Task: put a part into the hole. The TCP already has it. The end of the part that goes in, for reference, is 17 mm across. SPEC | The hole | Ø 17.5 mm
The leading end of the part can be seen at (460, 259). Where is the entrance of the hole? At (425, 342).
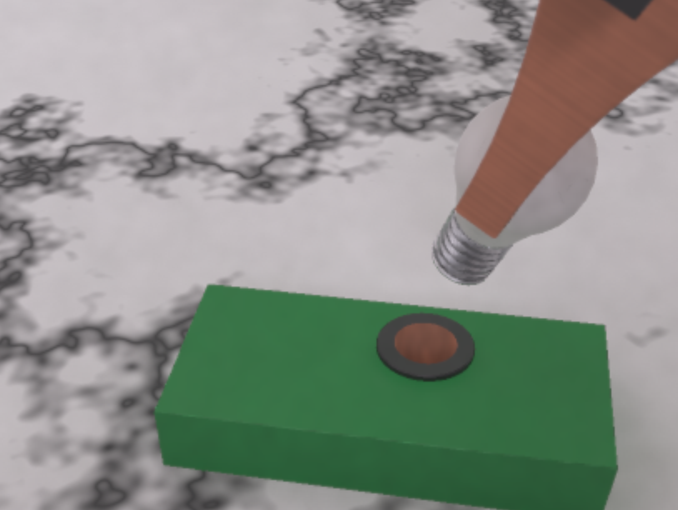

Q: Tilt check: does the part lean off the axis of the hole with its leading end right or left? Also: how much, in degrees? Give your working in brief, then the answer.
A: Leading end at (460, 259)
10 mm back along its center line: (476, 235)
If it were straight, that would be at (465, 225)
The difference has a component of 12.5 px right
At about 4.14 px/mm, that's 12.5 / 4.14 = 3.0 mm
Its top leans asin(3.0 / 10) = 17° that way, so its leading end points left
Final answer: 17 degrees left
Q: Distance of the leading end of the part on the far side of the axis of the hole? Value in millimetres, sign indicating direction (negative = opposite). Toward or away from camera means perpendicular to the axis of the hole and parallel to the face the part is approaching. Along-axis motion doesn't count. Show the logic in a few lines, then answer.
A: Leading end at (460, 259), hole at (425, 342)
Gap along the axis ≈ 31.3 mm
Pushed straight in, it lands at (448, 352)
Its miss has a component of 6.5 px toward the camera
Scale that way ≈ 2.35 px/mm
Offset = 6.5 / 2.35 = 2.8 mm
Final answer: -2.8
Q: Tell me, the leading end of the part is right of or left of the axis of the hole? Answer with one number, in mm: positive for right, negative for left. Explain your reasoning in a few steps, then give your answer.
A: Leading end at (460, 259), hole at (425, 342)
Gap along the axis ≈ 31.3 mm
Pushed straight in, it lands at (448, 352)
Its miss has a component of 23.8 px right
Scale that way ≈ 3.63 px/mm
Offset = 23.8 / 3.63 = 6.6 mm
Final answer: 6.6
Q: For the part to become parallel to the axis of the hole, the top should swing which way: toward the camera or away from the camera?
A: Away
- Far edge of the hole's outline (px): (428, 323)
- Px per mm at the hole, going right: 3.6
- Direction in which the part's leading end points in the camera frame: [-0.23, 0.45, 0.86]
